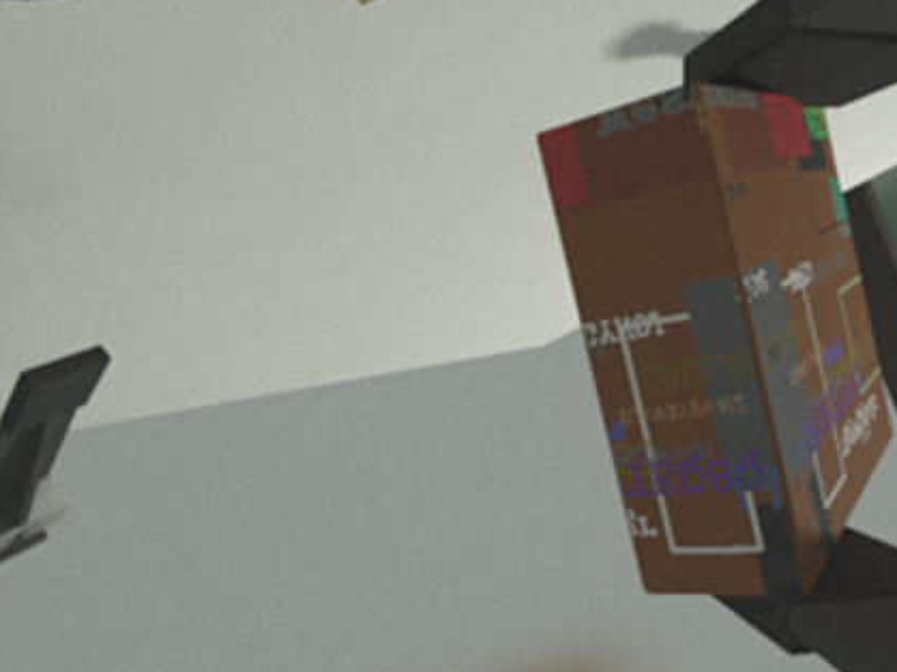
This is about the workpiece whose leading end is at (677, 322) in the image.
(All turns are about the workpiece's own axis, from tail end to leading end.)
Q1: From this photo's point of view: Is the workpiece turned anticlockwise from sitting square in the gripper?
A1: yes
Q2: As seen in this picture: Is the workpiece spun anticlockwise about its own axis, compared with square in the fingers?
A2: yes
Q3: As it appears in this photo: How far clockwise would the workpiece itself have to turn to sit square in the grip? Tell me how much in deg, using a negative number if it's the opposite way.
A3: +11
